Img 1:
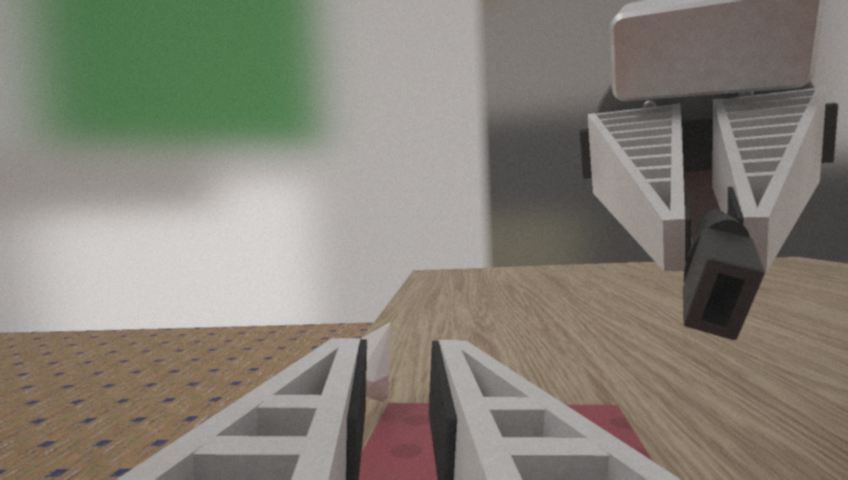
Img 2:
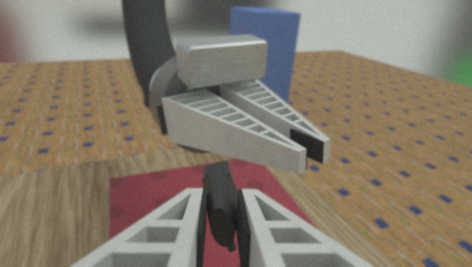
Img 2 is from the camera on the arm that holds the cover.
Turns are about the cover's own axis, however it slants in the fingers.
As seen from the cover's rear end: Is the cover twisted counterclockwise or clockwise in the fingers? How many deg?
16.3 degrees counterclockwise
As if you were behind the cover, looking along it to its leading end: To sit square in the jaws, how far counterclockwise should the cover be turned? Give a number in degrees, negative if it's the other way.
-16.3
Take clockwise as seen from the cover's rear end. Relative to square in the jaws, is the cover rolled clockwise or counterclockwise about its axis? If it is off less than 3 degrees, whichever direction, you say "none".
Counterclockwise
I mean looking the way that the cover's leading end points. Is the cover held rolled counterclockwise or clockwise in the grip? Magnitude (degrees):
16.3 degrees counterclockwise
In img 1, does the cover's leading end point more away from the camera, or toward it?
Toward
